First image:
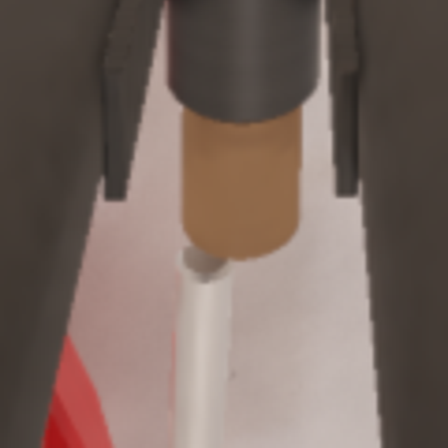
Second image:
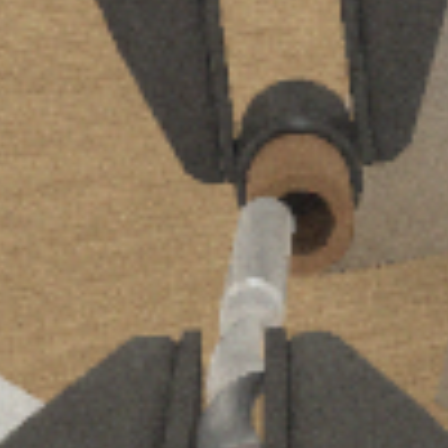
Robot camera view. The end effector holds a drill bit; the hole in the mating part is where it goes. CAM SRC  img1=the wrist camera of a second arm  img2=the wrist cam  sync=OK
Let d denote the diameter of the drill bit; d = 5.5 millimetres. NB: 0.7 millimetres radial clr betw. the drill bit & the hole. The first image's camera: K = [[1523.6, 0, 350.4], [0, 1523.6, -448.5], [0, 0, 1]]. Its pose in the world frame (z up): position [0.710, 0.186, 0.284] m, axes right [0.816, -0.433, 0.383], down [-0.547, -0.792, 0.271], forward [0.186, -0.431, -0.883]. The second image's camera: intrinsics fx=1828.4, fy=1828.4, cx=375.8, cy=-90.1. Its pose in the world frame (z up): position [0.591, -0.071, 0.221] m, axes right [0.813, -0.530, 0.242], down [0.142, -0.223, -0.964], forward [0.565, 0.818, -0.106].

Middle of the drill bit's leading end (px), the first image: [205, 256]
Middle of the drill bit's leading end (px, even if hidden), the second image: [265, 222]
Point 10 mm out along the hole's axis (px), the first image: [239, 308]
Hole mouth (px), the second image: [300, 223]
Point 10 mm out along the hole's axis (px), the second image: [301, 253]
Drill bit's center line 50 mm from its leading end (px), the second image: [235, 425]
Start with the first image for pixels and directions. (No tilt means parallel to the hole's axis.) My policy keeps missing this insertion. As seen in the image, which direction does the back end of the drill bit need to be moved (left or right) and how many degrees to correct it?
Right, 2 degrees
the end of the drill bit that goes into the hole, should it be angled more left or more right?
left
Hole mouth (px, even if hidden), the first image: [241, 221]
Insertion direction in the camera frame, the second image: [-0.05, -0.11, 0.99]
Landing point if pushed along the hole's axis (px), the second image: [266, 214]
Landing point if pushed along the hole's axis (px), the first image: [205, 231]
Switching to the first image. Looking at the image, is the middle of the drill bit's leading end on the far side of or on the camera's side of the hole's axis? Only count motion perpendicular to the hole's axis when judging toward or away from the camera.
Camera's side
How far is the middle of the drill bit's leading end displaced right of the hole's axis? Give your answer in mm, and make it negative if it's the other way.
-3.4
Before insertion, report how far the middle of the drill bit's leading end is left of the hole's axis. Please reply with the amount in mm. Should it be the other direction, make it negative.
3.4
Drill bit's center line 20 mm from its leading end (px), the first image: [196, 425]
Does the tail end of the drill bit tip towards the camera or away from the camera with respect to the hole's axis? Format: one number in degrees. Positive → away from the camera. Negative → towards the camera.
0
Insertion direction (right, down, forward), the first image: [0.03, -0.96, -0.27]
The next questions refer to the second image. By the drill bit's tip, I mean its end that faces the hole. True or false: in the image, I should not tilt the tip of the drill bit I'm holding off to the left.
False
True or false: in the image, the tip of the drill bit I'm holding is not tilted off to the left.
True
